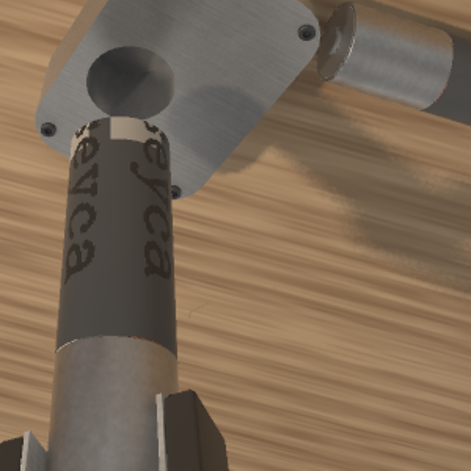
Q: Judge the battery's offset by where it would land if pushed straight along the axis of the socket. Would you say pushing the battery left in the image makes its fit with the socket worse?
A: Yes
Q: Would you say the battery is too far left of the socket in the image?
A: Yes
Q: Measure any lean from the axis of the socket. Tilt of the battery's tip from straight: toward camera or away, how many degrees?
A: Toward, 15°
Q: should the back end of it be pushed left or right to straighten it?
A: left
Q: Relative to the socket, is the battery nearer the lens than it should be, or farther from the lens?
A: Nearer
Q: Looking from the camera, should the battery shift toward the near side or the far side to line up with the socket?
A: Far side
